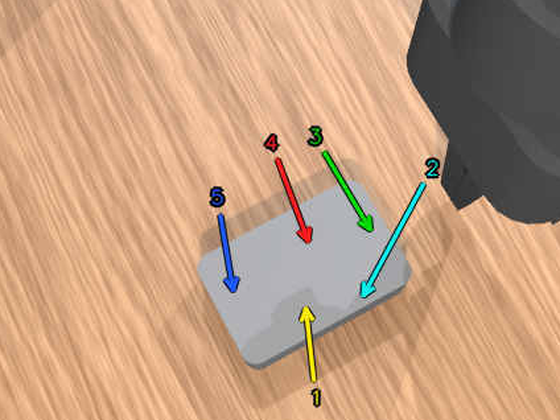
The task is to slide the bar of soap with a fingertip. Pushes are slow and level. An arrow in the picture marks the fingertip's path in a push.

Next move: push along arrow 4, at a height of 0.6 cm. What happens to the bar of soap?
It slides, and turns clockwise by about 10° (seen from above).
